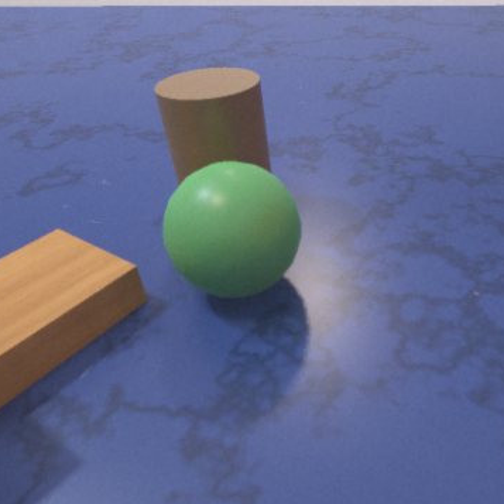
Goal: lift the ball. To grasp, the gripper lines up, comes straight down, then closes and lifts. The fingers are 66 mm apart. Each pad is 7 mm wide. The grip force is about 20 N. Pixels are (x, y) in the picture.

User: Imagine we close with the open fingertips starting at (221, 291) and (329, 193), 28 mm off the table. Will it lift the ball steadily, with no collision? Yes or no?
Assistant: No
